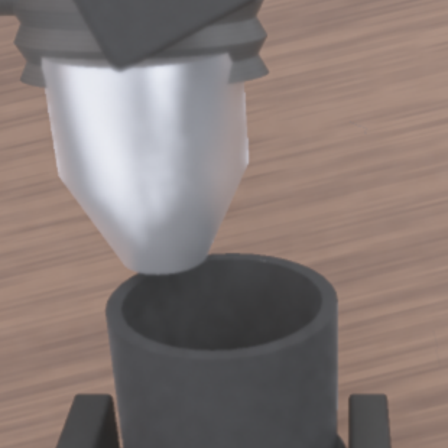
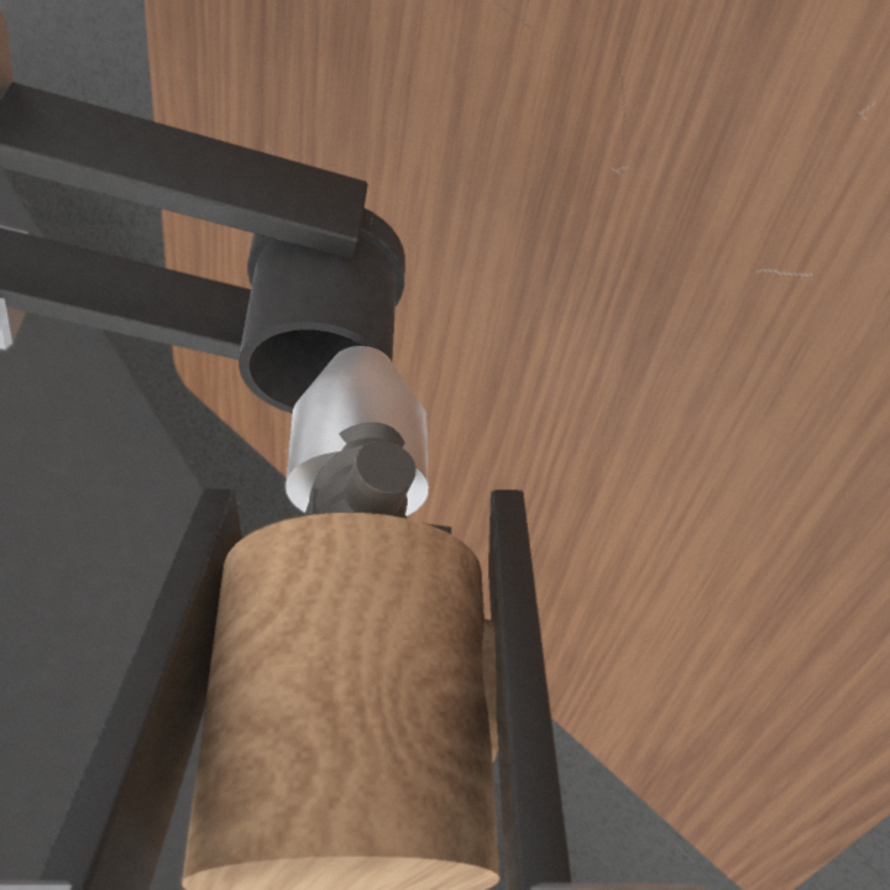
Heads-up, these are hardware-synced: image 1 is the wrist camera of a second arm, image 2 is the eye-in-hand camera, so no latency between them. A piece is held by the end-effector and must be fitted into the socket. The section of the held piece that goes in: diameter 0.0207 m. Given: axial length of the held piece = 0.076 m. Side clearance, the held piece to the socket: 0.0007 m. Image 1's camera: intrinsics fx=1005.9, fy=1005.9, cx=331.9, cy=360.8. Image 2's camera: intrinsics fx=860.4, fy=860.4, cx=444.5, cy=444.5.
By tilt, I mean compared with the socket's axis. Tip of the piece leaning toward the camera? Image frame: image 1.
Yes

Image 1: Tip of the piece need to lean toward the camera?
No

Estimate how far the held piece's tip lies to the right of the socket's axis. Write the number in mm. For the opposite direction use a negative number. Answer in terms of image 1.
-6

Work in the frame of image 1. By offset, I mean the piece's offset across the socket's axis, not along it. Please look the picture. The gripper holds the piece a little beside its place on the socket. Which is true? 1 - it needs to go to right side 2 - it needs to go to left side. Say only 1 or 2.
1

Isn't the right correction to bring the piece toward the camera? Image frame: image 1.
Yes

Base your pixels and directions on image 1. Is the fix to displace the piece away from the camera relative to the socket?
No

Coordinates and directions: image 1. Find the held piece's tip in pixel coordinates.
x=165, y=257

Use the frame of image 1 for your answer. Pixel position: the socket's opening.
x=222, y=301

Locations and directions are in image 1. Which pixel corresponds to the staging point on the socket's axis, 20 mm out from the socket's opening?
x=211, y=124

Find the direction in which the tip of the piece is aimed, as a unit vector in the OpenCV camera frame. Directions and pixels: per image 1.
[0.02, 0.87, 0.48]

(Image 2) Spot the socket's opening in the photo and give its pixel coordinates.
x=315, y=373

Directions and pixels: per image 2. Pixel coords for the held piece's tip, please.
x=361, y=365

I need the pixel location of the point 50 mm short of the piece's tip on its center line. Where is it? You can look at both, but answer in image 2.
x=351, y=663

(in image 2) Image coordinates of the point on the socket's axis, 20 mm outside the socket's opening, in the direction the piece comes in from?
x=304, y=473

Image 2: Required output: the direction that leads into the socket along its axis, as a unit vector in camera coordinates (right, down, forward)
[0.00, -0.83, 0.56]

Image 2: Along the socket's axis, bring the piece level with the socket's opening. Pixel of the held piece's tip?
x=362, y=354

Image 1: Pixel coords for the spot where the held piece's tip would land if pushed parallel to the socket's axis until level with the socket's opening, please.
x=166, y=275
